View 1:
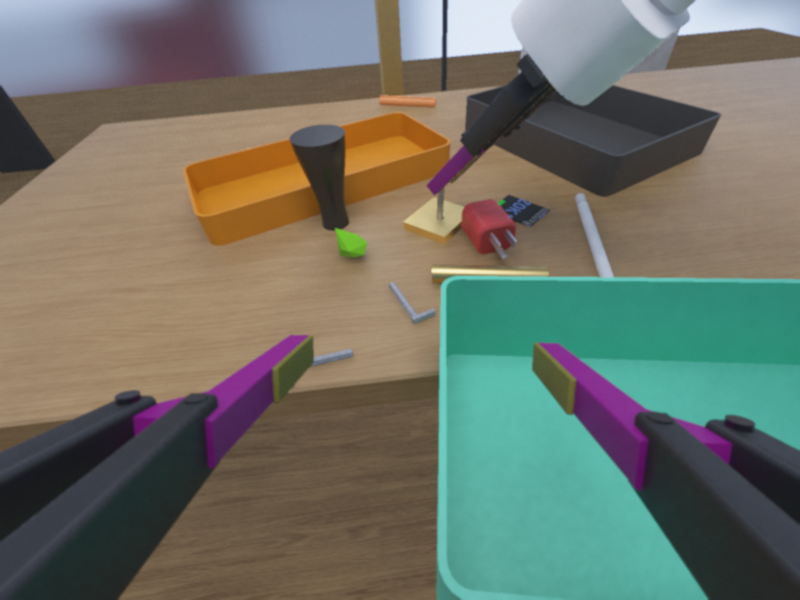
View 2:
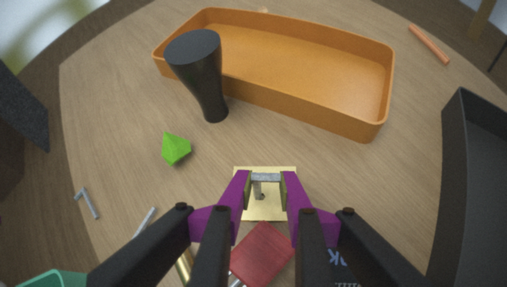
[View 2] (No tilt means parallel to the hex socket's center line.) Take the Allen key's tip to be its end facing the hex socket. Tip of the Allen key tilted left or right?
Left

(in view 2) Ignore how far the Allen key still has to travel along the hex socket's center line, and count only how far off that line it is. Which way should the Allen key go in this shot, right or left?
It should go right.

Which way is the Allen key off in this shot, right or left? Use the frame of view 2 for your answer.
It's off to the left.
